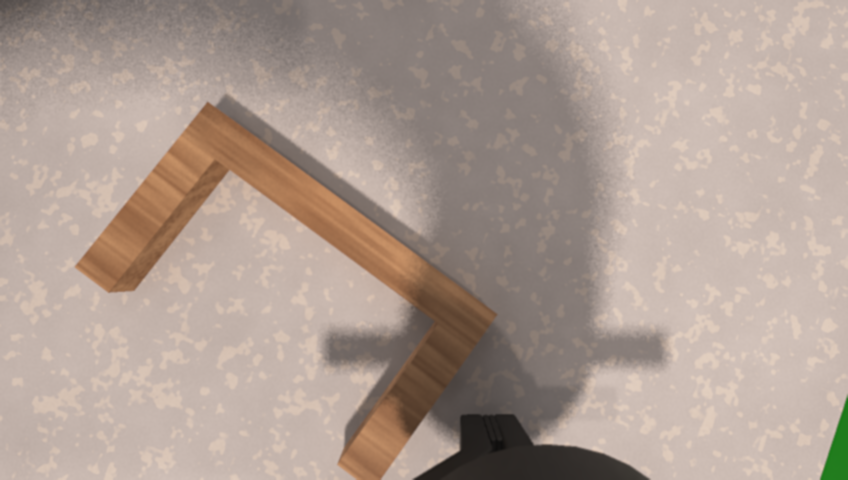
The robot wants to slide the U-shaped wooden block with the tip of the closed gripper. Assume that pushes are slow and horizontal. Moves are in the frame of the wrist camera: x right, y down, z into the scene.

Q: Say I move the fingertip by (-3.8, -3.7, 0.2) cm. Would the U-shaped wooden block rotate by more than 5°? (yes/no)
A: no
